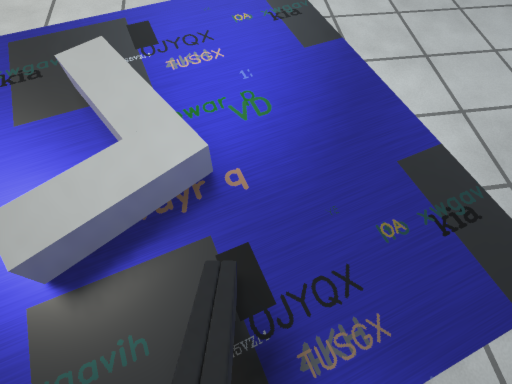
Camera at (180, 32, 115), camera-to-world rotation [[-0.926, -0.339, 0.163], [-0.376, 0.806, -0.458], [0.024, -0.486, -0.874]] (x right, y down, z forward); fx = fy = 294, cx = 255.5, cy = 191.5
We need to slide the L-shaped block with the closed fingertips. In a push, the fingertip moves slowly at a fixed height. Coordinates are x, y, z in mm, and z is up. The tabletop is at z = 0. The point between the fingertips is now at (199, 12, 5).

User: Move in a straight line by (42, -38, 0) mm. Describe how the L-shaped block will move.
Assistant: It slides, and turns counterclockwise by about 10° (seen from above).

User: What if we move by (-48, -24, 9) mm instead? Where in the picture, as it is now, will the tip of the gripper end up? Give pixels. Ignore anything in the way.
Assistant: (370, 259)

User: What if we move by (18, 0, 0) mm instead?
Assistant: (178, 257)
